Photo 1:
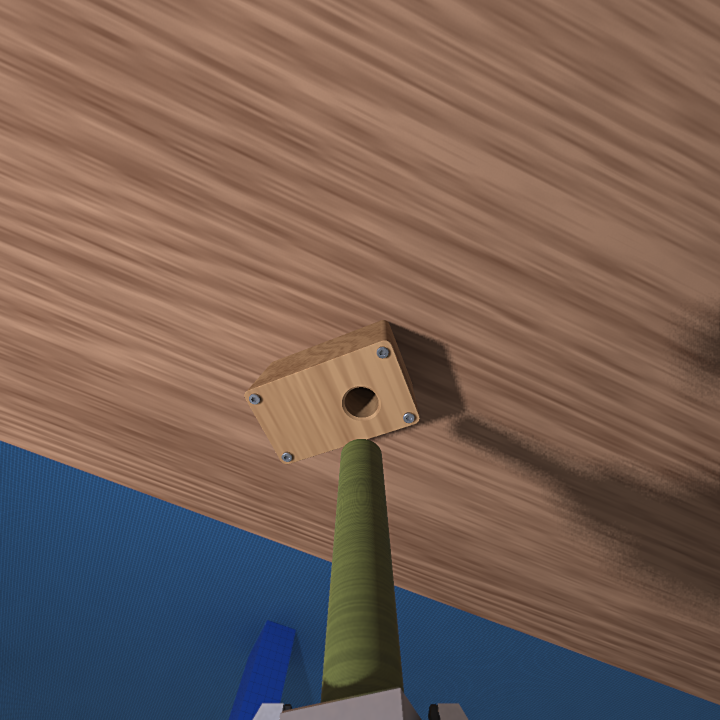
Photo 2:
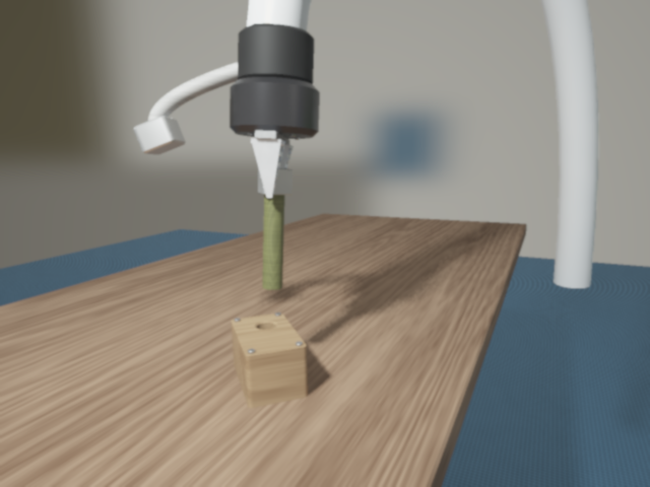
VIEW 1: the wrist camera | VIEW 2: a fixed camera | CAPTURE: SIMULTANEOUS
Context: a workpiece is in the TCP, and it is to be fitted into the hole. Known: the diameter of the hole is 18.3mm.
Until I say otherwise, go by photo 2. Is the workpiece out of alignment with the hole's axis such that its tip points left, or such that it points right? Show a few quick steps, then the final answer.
Tip at (272, 287)
50 mm back along its center line: (273, 232)
If it were straight, that would be at (270, 232)
The difference has a component of 3.5 px right
At about 1.14 px/mm, that's 3.5 / 1.14 = 3.1 mm
Its rear end leans asin(3.1 / 50) = 4° that way, so its tip points left
Answer: left
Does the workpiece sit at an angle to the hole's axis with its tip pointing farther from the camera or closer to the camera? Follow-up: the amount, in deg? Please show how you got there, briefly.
If it were straight, the workpiece would be seen about 73° from end-on
It's seen about 76° from end-on
Its rear end leans 76 - 73 = 3° farther from the camera, so its tip points closer to the camera
Answer: closer, 3°
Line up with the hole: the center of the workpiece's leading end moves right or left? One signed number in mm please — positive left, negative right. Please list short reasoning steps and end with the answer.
Tip at (272, 287), hole at (266, 325)
Gap along the axis ≈ 35.5 mm
Pushed straight in, it lands at (274, 324)
Its miss has a component of 7.9 px right
Scale that way ≈ 1.1 px/mm
Offset = 7.9 / 1.1 = 7.2 mm
Answer: +7.2
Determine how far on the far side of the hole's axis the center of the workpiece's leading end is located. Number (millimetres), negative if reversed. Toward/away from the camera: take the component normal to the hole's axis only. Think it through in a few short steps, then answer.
Photo 2: tip at (272, 287), hole at (266, 325)
Photo 1: tip at (361, 455), hole at (361, 403)
Let g be the gap along the axis, d the offset away from photo 2's camera, and s the offset to the right in photo 2
s ≈ 7.2 mm
In photo 2 it looks 33.2 mm out along the axis: 0.93 g + 0.37 d = 33.2
In photo 1 it looks 2.5 mm across the axis (right is positive): 0.96 d + 0.27 s = 2.5
Solving: g = 35.5 mm, d = 0.6 mm
Answer: +0.6
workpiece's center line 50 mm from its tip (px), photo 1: (362, 565)
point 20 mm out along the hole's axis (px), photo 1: (359, 423)
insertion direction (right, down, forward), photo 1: [0.06, -0.34, 0.94]
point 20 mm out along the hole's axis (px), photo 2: (265, 304)
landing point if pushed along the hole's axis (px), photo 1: (364, 415)
